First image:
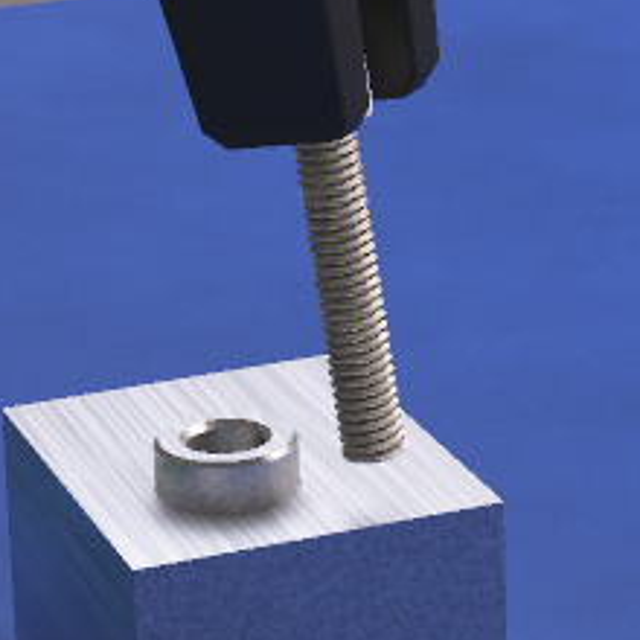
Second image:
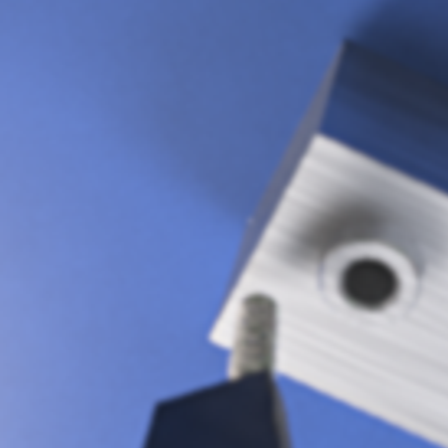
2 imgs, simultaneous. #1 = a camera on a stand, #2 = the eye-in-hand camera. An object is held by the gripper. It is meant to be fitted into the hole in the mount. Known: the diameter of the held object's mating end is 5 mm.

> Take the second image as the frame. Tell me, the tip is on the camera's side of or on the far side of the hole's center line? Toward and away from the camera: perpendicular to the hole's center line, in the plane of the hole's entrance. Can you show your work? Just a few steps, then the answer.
The second image: tip at (258, 311), hole at (369, 284)
The first image: tip at (374, 452), hole at (225, 435)
Let g be the gap along the axis, d the offset away from the second image's camera, and s the offset to the right in the second image
s ≈ -10.9 mm
In the second image it looks 5.2 mm out along the axis: 0.53 g + 0.85 d + 0.04 s = 5.2
In the first image it looks -1.8 mm out along the axis: 0.93 g + 0.19 d + 0.32 s = -1.8
Solving: g = 0.5 mm, d = 6.3 mm
So: far side
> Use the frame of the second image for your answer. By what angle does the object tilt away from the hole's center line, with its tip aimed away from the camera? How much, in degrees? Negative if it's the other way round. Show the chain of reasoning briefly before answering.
If it were straight, the object would be seen about 34° from end-on
It's seen about 30° from end-on
Its back end leans 34 - 30 = 4° towards the camera, so its tip points away from the camera
So: 4
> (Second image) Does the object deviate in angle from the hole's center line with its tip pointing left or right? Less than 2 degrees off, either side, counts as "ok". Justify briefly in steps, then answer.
Tip at (258, 311)
10 mm back along its center line: (254, 357)
If it were straight, that would be at (244, 361)
The difference has a component of 9.3 px right
At about 9.52 px/mm, that's 9.3 / 9.52 = 1.0 mm
Its back end leans asin(1.0 / 10) = 6° that way, so its tip points left
So: left
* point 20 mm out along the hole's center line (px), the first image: (214, 187)
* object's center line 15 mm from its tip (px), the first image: (344, 263)
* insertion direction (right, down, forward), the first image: [0.03, 0.97, 0.25]
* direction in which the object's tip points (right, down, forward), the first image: [0.15, 0.97, 0.21]
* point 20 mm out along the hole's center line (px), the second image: (347, 390)
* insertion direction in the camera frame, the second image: [0.16, -0.58, 0.80]
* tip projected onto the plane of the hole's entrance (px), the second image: (259, 308)
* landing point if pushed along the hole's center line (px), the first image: (374, 458)
